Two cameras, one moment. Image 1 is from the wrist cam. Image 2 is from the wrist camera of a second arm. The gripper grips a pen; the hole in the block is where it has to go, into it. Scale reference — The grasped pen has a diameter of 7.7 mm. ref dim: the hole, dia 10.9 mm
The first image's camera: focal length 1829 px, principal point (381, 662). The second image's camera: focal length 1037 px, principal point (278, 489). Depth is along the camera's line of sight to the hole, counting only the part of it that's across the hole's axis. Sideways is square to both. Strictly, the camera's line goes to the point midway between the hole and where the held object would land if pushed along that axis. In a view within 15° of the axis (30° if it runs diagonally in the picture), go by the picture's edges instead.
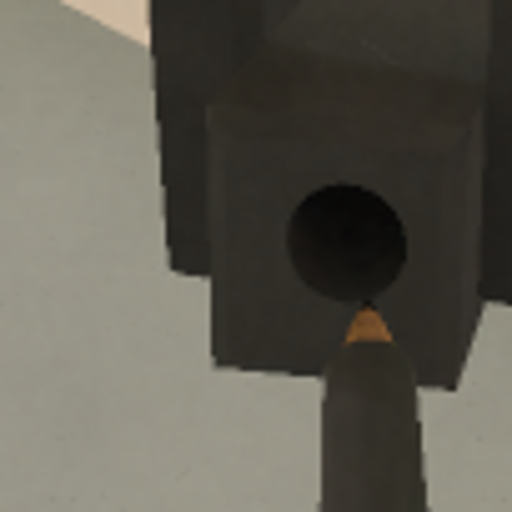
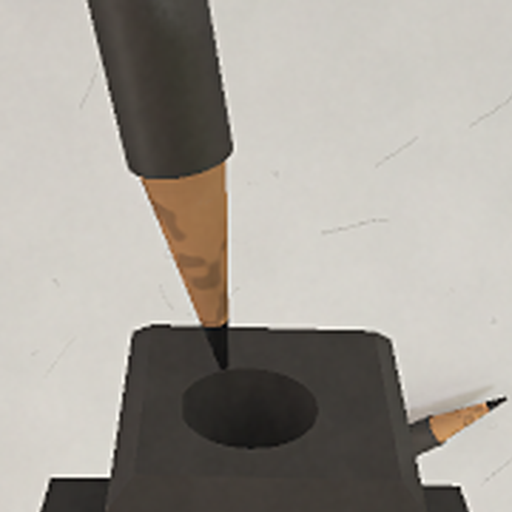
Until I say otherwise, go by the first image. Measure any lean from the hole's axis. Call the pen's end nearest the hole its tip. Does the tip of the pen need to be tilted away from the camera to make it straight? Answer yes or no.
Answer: no

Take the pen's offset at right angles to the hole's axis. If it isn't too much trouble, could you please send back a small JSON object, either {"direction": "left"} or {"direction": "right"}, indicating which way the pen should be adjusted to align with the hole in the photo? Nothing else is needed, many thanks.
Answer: {"direction": "left"}

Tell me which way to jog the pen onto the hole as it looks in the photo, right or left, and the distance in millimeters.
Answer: Left, 4.1 millimeters

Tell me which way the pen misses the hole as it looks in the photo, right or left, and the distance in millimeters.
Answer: Right, 4.1 millimeters

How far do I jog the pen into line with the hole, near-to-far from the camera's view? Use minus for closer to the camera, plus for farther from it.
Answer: -3.9 mm

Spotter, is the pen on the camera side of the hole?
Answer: No

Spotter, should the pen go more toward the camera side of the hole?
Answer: Yes

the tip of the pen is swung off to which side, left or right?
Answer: left

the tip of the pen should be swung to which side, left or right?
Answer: right
